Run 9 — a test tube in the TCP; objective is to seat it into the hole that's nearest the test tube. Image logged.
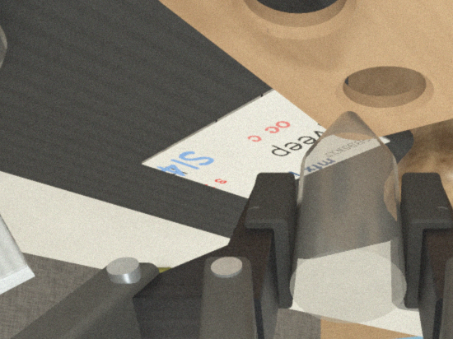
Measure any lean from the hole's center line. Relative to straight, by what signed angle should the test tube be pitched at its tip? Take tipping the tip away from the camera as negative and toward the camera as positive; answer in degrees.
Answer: +26°
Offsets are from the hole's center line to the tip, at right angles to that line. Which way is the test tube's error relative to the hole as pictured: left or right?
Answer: Left
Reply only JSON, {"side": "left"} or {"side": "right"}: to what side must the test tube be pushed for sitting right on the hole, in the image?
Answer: {"side": "right"}
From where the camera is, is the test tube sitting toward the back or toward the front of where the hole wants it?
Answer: front
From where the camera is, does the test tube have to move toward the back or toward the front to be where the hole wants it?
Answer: back
